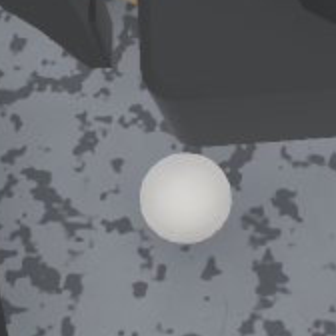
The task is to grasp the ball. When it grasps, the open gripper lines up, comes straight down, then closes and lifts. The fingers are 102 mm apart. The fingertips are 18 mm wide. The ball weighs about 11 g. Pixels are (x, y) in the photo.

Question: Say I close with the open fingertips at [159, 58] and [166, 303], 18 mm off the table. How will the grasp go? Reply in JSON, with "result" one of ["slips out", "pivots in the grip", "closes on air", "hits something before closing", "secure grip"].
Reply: {"result": "secure grip"}
